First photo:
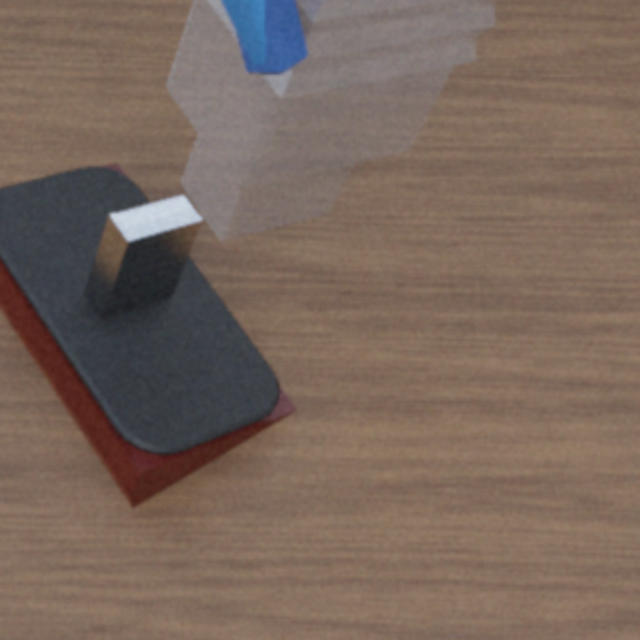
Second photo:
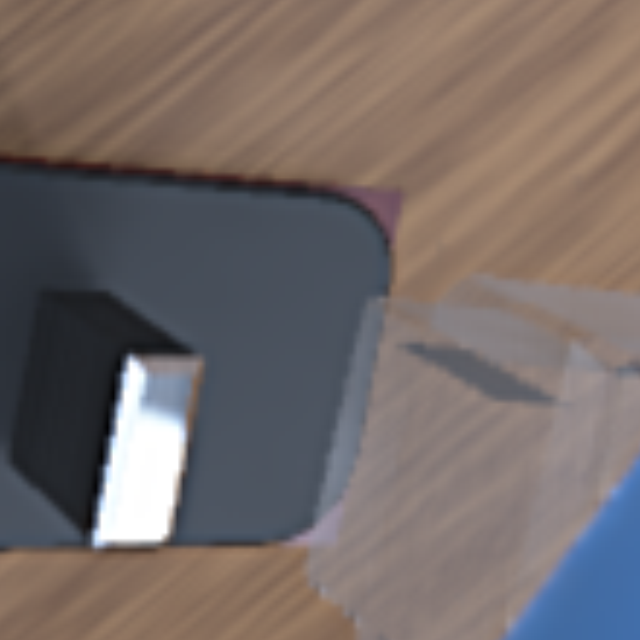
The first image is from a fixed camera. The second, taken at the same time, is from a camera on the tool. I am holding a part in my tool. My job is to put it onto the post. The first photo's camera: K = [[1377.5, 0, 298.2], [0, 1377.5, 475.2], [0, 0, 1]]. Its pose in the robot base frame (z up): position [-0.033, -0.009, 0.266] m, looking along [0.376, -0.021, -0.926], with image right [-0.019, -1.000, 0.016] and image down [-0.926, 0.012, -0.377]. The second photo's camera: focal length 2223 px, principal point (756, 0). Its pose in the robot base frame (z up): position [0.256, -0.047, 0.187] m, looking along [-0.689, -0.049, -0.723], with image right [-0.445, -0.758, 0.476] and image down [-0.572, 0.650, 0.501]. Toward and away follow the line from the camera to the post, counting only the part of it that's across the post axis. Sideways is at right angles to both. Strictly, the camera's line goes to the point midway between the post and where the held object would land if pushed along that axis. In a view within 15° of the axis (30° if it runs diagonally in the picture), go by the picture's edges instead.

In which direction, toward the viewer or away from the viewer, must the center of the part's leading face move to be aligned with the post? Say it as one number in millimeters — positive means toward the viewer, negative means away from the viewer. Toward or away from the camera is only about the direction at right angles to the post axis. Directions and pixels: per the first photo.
-5.1
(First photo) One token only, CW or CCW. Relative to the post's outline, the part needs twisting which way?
CCW
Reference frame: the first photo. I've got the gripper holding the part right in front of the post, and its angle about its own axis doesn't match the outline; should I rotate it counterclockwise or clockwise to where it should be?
Rotate it 2° counterclockwise.
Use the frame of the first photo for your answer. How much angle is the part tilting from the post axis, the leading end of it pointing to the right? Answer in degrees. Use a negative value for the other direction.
0
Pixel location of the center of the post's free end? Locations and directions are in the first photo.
(158, 212)
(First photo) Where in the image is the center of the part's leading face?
(256, 198)
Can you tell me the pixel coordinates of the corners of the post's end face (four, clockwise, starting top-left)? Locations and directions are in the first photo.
(119, 212), (183, 195), (196, 212), (131, 230)
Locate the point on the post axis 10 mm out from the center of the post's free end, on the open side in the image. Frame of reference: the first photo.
(170, 176)
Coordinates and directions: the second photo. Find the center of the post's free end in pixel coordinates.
(154, 456)
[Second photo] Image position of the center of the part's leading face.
(408, 443)
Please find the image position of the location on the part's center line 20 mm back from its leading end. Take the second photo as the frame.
(522, 518)
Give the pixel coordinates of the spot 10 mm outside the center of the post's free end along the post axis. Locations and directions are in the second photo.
(197, 491)
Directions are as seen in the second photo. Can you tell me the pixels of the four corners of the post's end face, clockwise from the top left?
(145, 373), (194, 375), (163, 536), (114, 537)
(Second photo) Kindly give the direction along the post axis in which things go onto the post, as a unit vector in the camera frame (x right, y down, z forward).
[-0.59, -0.15, 0.79]
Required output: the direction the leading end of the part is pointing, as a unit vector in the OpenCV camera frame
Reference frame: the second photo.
[-0.59, -0.15, 0.79]
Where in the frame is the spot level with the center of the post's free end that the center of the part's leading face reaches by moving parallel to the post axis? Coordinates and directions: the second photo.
(322, 386)
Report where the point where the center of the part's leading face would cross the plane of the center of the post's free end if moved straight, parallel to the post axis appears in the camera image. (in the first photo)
(229, 261)
